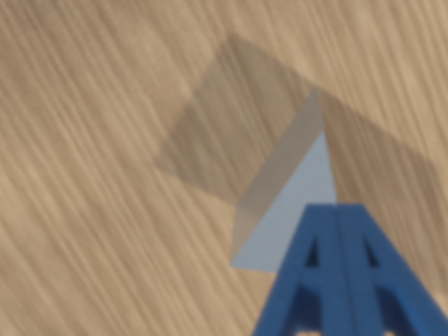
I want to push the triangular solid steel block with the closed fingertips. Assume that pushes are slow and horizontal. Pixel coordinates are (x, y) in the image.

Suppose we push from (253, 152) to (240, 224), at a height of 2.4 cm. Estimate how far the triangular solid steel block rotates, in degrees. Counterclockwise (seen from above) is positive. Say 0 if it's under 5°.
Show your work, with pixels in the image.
In the image, it goes mostly down.
The center of mass is at (298, 199). Projected to the push's height, it's at (299, 207).
The push's line passes left of the center of mass.
Pushing down, left of the center of mass, turns it counterclockwise.
Answer: 12
